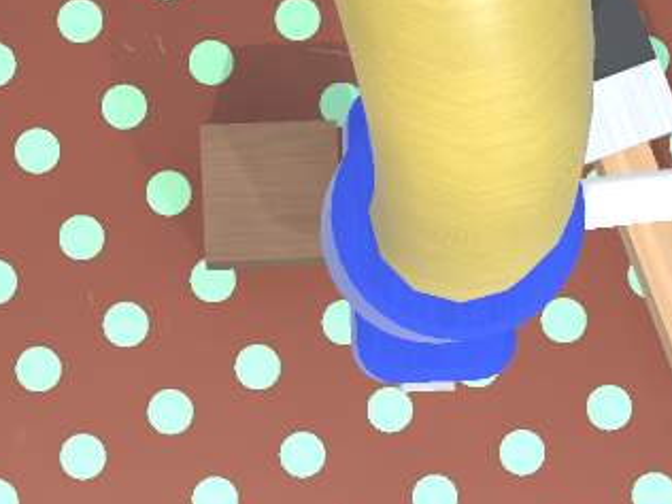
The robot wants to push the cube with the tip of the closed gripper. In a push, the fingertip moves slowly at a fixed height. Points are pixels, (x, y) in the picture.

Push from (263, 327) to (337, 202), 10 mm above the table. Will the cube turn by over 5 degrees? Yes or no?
Yes

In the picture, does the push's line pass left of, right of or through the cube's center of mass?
Right of it

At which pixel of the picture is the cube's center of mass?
(269, 198)

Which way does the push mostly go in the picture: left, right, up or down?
up
